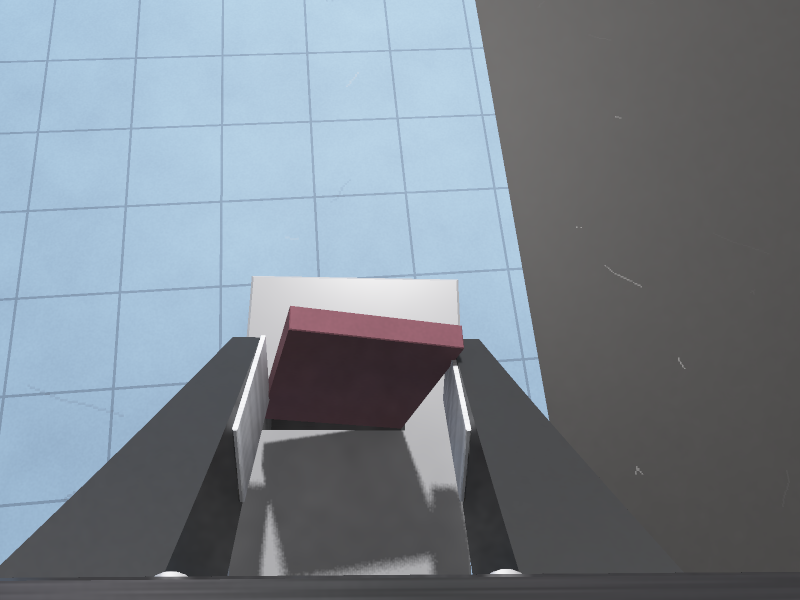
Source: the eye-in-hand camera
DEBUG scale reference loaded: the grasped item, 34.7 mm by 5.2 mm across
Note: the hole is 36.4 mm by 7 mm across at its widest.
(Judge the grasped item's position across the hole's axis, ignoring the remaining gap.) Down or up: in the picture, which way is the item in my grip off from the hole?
down
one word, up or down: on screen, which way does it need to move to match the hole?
up
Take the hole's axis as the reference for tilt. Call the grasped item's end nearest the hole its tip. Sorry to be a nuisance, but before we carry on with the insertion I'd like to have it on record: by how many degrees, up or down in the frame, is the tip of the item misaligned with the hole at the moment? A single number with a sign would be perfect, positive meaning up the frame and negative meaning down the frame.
-9°
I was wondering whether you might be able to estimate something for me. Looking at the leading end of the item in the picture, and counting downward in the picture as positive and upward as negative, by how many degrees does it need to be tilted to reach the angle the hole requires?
-9°
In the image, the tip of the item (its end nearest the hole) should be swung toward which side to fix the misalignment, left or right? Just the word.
right
